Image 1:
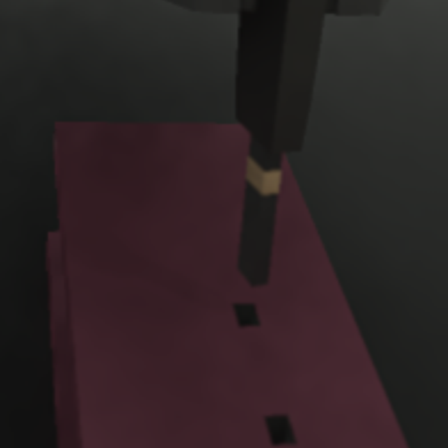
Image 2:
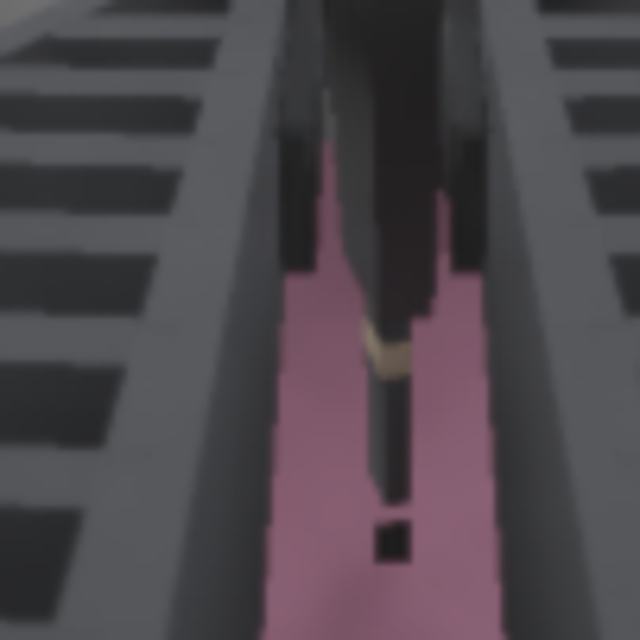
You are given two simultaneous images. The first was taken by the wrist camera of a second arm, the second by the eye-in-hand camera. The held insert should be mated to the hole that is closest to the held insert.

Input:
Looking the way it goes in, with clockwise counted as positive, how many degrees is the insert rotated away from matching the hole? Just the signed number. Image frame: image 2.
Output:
-15

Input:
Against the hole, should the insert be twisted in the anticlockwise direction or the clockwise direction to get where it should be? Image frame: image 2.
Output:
clockwise
